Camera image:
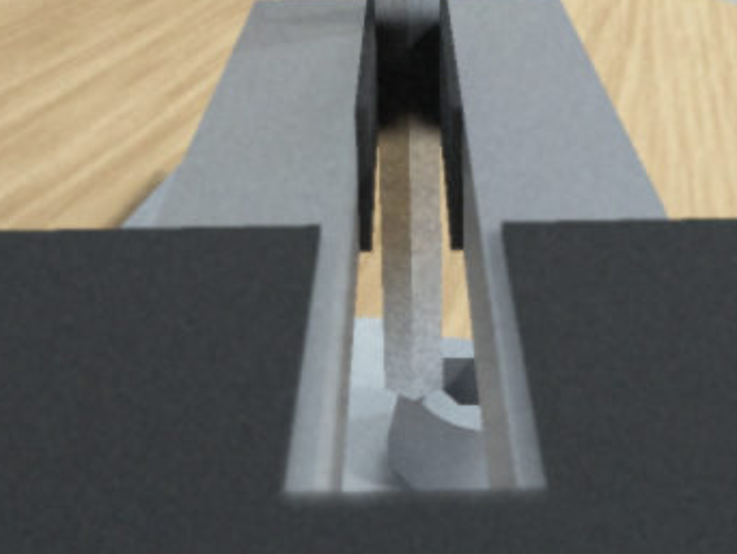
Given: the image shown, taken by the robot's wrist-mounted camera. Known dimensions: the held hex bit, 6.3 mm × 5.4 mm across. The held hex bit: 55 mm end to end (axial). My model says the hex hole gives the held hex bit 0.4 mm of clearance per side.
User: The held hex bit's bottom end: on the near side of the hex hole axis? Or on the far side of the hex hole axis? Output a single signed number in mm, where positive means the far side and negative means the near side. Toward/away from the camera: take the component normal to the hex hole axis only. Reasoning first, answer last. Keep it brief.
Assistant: Tip at (413, 379), hex hole at (466, 380)
Gap along the axis ≈ 0.7 mm
Pushed straight in, it lands at (411, 385)
Its miss has a component of 23.1 px to the near side
Scale that way ≈ 7.16 px/mm
Offset = 23.1 / 7.16 = 3.2 mm
So: -3.2
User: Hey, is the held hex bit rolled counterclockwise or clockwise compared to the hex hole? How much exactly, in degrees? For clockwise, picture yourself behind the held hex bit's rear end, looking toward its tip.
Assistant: 15° counterclockwise
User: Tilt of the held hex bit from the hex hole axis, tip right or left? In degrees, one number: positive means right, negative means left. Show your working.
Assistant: Tip at (413, 379)
30 mm back along its center line: (408, 87)
If it were straight, that would be at (489, 95)
The difference has a component of 79.0 px left
At about 11.44 px/mm, that's 79.0 / 11.44 = 6.9 mm
Its rear end leans asin(6.9 / 30) = 13° that way, so its tip points right
So: 13
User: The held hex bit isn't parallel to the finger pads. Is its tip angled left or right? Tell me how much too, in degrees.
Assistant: 0°
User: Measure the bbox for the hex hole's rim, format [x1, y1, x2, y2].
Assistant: [433, 357, 499, 405]
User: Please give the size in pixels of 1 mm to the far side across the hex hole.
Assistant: 7.0
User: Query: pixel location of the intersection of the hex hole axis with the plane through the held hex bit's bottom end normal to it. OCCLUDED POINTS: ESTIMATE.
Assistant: (468, 374)
